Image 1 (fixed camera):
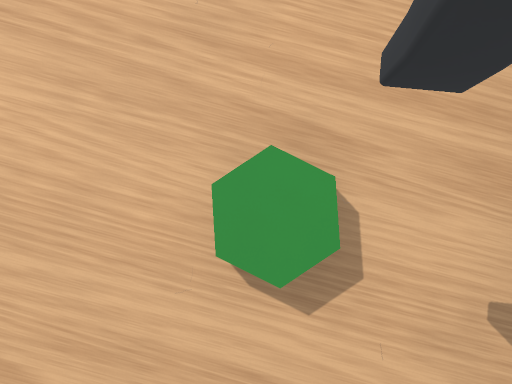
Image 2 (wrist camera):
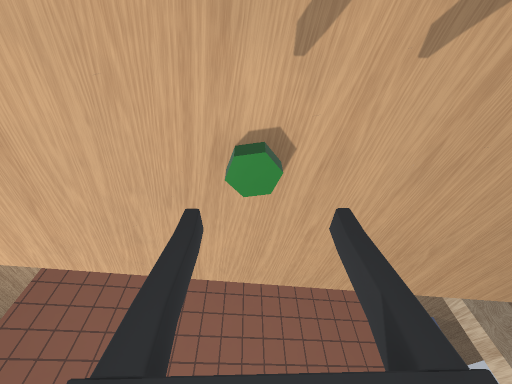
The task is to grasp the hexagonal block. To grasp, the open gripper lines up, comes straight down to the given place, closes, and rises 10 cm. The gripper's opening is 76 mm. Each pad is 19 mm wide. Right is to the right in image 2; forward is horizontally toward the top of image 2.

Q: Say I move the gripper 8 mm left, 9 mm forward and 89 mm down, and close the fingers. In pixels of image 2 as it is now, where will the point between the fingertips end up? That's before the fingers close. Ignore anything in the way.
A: (252, 136)

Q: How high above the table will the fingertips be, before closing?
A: 7 mm

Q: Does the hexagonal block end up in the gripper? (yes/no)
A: no
